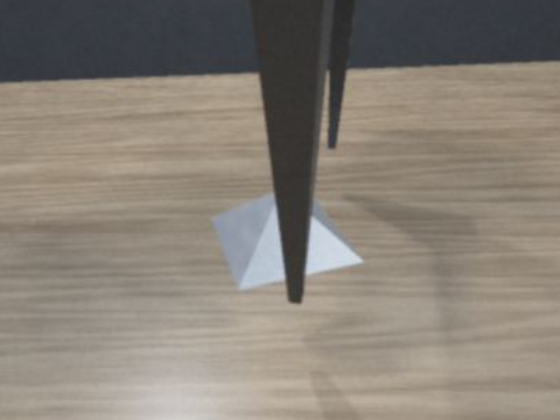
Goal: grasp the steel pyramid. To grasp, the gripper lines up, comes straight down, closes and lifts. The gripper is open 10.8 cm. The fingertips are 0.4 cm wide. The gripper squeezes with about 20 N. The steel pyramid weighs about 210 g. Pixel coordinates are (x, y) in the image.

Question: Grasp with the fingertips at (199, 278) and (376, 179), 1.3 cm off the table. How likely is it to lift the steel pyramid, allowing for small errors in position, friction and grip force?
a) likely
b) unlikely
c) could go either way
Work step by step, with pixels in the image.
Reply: Way in: clear.
The fingers overlap it by 0.7 cm from their tips.
They meet a corner or a slope.
That's too steep for friction to hold.
Answer: b
